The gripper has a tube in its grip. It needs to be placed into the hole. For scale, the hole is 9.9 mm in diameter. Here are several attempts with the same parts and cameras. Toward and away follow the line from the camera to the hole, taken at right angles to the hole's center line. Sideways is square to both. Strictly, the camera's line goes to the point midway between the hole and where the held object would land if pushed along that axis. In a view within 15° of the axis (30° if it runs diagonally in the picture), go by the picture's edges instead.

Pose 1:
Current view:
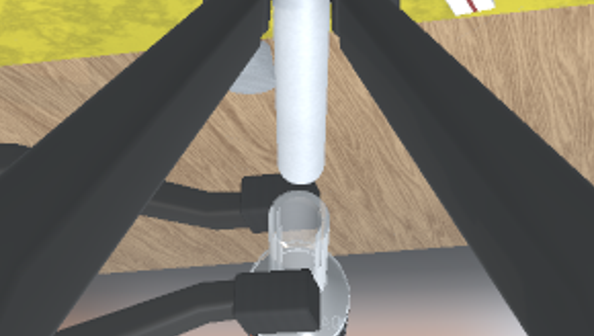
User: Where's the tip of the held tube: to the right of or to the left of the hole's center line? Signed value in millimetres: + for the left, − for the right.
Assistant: 0

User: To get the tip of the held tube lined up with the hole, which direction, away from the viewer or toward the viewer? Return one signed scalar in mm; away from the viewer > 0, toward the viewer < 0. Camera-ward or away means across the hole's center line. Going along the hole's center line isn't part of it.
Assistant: 1

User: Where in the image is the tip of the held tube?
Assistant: [300, 162]

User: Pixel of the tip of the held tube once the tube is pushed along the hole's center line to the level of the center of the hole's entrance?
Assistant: [299, 224]

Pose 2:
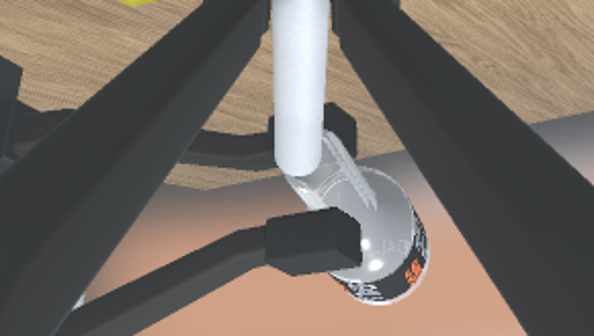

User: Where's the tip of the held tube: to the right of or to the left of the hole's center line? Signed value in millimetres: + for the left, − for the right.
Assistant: 1

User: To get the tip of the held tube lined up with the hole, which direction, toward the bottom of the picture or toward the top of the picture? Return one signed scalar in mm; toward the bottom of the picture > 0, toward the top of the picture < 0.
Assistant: -2

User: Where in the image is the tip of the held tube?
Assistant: [297, 154]

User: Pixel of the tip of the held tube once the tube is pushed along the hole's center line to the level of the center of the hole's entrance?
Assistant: [307, 168]

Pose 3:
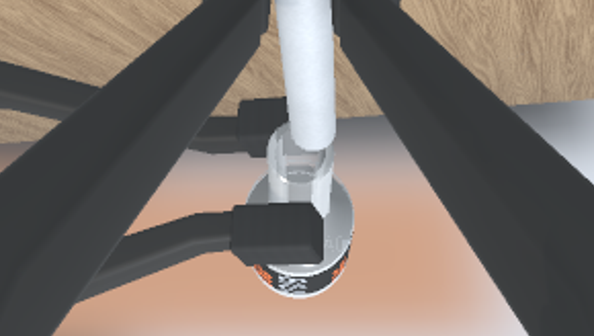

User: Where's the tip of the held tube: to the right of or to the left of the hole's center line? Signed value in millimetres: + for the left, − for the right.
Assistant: -2

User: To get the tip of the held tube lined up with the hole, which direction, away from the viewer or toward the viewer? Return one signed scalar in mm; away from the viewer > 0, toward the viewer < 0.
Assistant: -4

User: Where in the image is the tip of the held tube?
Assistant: [313, 129]

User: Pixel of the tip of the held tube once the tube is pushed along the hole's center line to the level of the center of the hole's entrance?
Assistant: [313, 131]

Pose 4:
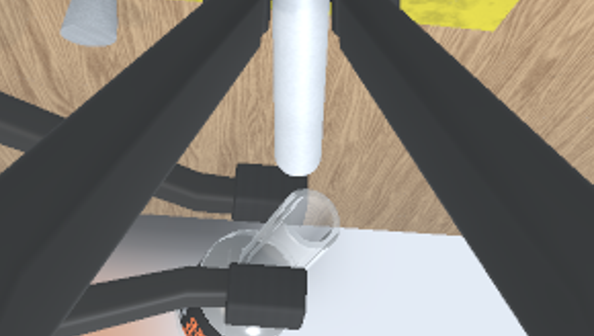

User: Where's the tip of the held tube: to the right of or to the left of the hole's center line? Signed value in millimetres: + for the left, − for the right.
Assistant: 11

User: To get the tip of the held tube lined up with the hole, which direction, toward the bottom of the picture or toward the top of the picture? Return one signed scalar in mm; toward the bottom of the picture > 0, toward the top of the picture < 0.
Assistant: 3

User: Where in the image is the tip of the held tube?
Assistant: [297, 154]

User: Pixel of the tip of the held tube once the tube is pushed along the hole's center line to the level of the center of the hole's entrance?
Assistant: [262, 199]

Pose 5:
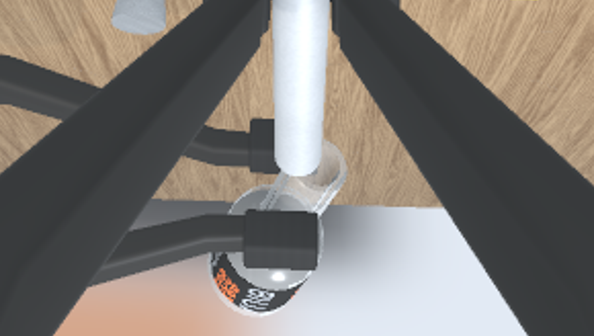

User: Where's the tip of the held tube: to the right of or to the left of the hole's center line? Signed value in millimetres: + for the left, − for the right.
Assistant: 5

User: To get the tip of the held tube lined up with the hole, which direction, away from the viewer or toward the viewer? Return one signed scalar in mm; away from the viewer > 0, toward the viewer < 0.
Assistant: 15

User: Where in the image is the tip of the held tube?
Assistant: [297, 154]

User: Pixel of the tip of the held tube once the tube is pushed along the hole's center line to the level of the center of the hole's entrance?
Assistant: [267, 205]

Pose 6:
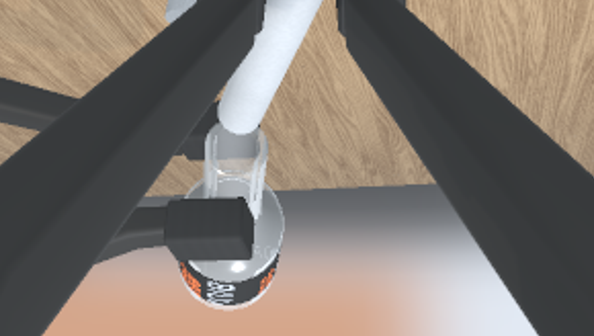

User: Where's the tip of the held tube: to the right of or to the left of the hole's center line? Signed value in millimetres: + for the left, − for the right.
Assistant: 0

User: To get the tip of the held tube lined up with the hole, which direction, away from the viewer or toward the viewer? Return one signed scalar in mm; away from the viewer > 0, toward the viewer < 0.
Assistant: -2

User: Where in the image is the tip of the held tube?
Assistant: [239, 112]

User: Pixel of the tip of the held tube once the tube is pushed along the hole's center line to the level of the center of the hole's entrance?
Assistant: [238, 137]

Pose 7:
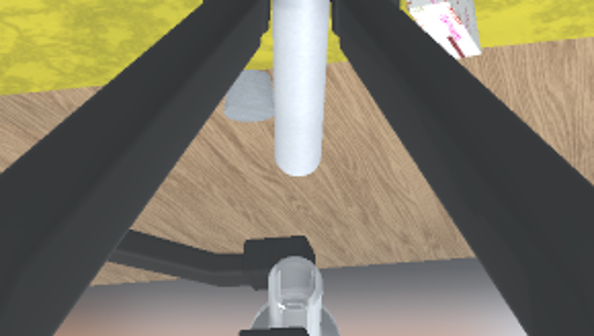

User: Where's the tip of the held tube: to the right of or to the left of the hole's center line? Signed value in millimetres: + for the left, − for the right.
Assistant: 0

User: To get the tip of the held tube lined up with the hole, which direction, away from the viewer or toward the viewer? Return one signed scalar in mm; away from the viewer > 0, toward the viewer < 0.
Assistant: 0

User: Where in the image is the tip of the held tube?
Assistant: [297, 154]

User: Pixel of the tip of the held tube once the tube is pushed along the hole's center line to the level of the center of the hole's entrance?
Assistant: [295, 282]

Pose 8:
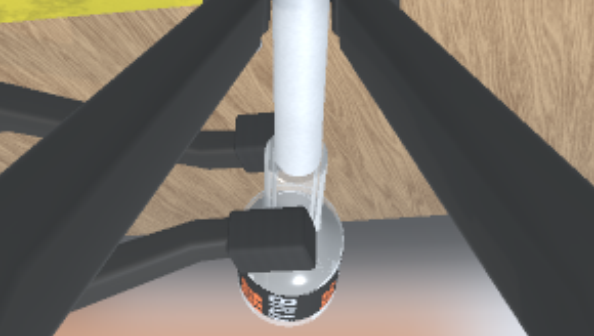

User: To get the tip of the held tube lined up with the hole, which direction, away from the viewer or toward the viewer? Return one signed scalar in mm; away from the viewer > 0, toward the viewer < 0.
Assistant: 6

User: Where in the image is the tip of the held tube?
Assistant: [297, 154]

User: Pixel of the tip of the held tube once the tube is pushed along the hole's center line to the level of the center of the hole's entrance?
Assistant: [295, 183]
